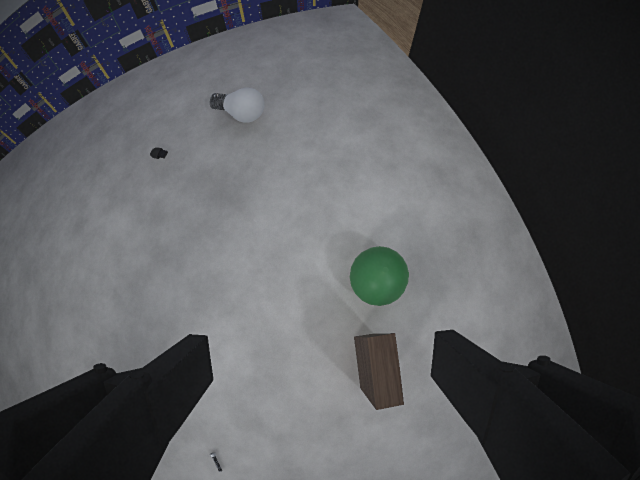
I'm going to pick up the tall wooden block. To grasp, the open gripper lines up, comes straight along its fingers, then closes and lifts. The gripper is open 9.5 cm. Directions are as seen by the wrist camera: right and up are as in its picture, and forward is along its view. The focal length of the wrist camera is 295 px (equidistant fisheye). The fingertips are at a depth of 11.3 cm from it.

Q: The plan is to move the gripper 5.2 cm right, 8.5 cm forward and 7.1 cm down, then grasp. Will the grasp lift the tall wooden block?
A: No

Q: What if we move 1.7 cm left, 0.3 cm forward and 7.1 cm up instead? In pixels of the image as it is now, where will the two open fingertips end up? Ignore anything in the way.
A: [173, 193] and [396, 186]

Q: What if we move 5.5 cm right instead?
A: [340, 363] and [530, 339]
